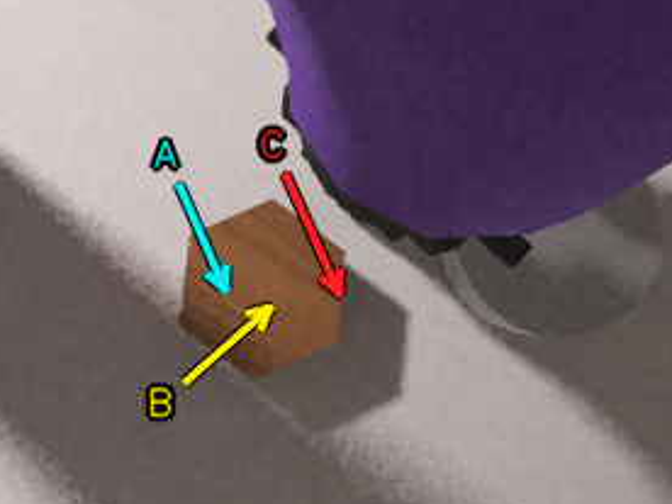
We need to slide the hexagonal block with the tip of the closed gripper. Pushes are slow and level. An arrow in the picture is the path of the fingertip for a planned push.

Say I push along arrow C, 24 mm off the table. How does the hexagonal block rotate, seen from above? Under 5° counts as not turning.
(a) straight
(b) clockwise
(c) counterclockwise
b
